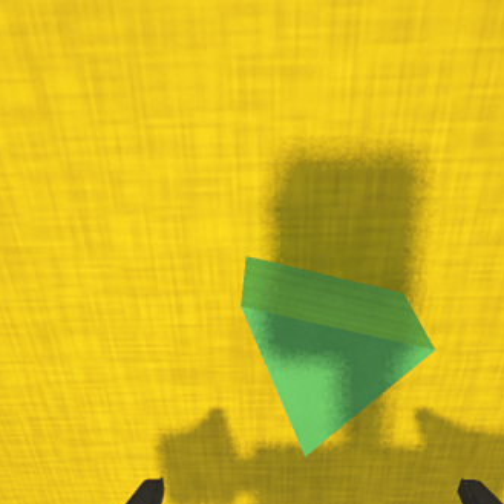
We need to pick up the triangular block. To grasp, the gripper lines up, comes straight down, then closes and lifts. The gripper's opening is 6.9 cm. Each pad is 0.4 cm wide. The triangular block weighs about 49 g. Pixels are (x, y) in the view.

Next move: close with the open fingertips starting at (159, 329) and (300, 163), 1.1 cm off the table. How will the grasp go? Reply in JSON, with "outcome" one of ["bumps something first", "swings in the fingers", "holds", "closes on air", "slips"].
{"outcome": "closes on air"}
